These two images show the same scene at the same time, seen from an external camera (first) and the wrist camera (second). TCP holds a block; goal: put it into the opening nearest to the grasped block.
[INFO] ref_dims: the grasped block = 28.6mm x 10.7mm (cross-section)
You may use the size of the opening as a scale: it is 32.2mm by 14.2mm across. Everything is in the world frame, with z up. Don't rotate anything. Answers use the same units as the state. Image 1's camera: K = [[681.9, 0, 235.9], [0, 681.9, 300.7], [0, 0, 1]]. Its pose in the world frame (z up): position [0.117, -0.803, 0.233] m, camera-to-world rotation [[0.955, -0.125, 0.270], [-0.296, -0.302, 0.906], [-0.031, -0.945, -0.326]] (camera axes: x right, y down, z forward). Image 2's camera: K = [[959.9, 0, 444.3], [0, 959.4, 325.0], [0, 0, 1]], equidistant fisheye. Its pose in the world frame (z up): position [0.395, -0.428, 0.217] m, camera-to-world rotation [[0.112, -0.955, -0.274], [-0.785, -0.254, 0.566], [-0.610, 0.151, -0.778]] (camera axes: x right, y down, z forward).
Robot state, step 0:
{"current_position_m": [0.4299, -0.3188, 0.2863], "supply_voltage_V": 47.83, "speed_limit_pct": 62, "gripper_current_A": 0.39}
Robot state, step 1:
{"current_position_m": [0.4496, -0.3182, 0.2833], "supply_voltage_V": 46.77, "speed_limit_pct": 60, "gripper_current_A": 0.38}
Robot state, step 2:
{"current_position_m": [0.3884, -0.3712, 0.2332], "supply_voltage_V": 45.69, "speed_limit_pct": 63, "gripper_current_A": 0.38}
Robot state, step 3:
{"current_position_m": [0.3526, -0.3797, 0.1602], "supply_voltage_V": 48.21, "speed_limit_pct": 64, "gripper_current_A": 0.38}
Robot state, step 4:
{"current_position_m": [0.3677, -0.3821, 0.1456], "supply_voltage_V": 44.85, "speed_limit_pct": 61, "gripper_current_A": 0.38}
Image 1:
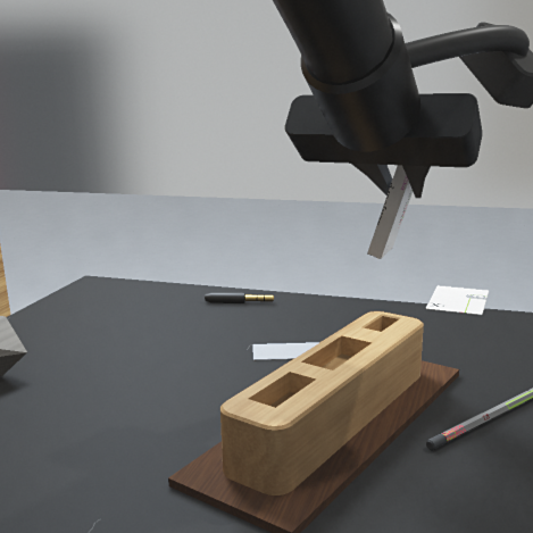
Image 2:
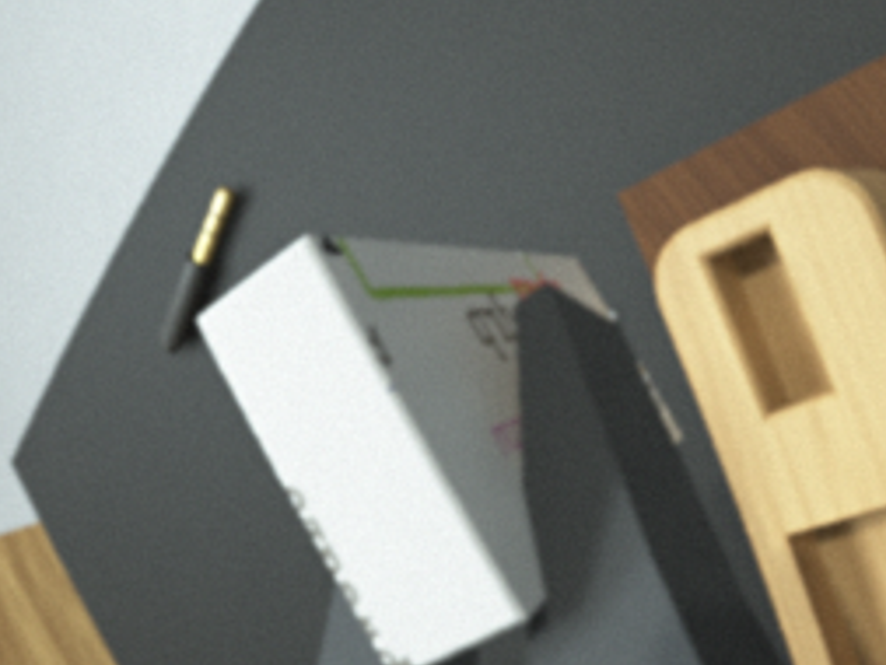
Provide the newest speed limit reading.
61%
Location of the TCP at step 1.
[0.4496, -0.3182, 0.2833]
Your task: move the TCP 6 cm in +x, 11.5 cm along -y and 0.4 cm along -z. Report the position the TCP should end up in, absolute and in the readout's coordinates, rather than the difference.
[0.4277, -0.4971, 0.1416]
